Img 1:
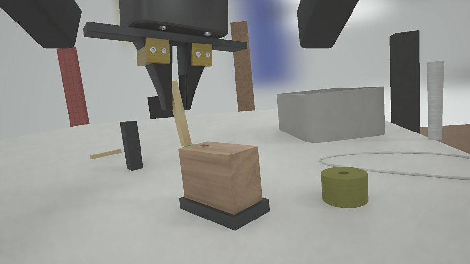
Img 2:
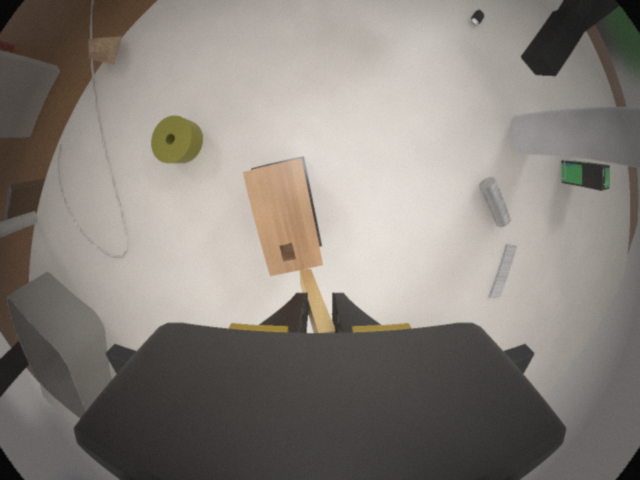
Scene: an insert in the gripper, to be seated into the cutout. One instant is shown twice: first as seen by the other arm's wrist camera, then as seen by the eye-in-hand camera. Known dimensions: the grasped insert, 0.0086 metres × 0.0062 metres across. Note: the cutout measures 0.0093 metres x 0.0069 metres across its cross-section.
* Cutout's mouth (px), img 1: (204, 145)
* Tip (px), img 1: (186, 144)
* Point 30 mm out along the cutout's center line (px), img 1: (199, 107)
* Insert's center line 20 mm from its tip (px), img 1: (180, 121)
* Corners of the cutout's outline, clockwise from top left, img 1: (197, 145), (203, 143), (211, 144), (204, 146)
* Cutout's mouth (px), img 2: (287, 252)
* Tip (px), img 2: (305, 276)
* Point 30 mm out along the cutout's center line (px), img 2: (285, 277)
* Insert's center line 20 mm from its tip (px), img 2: (311, 295)
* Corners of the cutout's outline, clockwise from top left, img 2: (279, 246), (291, 243), (295, 259), (283, 262)
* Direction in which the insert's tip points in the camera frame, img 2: [-0.20, -0.31, 0.93]
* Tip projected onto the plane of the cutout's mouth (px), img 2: (305, 275)
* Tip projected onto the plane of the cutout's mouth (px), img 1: (186, 145)

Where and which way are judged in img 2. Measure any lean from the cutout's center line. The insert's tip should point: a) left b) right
b

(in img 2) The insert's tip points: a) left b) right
a

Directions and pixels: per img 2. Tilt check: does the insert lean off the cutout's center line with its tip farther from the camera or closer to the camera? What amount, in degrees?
1° closer

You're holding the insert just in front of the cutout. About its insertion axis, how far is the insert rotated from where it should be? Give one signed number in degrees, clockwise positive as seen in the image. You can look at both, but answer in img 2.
+11°

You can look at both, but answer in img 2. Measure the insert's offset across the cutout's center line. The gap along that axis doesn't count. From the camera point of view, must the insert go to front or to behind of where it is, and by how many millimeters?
To front, 13 mm

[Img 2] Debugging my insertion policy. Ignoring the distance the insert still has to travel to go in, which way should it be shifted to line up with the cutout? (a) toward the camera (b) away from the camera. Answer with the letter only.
a
